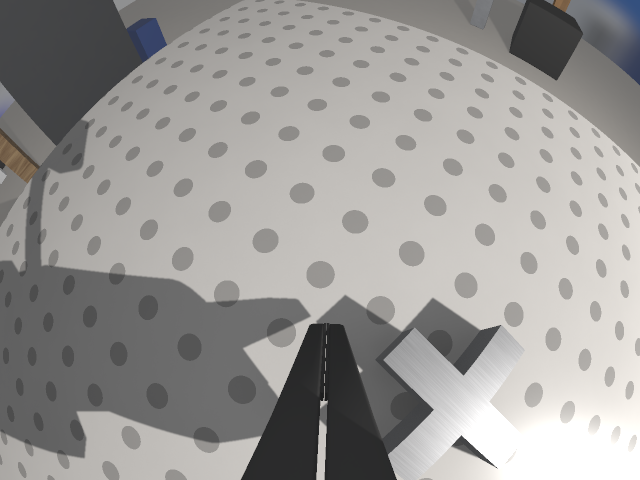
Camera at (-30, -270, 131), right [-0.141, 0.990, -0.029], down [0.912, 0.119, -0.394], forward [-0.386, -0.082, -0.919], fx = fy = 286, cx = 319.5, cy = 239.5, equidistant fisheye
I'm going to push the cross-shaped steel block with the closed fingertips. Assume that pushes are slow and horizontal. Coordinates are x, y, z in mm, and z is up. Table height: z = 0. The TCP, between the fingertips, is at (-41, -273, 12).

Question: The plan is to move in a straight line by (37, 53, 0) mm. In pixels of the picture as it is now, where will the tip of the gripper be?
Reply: (439, 421)

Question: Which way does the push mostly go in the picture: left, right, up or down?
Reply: right

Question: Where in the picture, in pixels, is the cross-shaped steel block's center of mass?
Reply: (453, 403)

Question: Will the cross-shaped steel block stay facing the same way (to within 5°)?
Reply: No.

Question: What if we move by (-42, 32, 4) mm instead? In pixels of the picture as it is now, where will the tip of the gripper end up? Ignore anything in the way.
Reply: (410, 239)

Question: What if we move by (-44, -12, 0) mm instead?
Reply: (312, 227)
